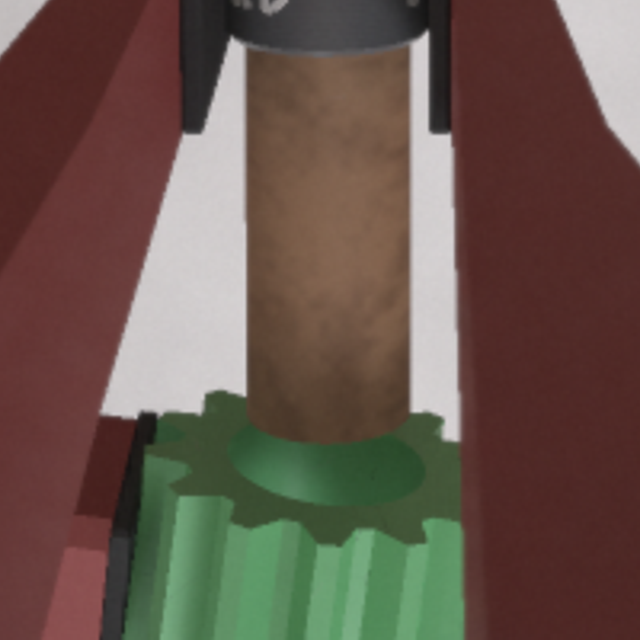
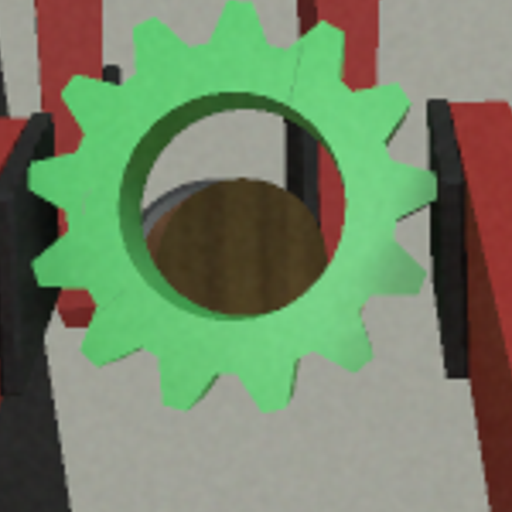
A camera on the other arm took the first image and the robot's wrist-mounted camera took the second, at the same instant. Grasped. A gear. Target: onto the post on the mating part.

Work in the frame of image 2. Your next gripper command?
Tilt the gear's rear end 8° right, pivoting on its leading end. Shift the gear 0.38 cm down in the image. Then push it straight on.
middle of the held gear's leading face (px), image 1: (327, 459)
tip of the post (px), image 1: (329, 409)
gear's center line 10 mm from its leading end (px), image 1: (309, 585)
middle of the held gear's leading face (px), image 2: (244, 212)
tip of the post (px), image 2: (242, 263)
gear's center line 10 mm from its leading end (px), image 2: (237, 208)
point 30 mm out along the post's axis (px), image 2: (285, 256)
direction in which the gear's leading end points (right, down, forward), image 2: [-0.03, 0.16, 0.99]
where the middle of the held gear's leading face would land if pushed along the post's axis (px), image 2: (241, 213)
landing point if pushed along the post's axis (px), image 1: (326, 429)
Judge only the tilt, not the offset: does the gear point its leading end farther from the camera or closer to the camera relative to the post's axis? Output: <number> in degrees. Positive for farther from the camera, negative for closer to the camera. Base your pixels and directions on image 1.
-1
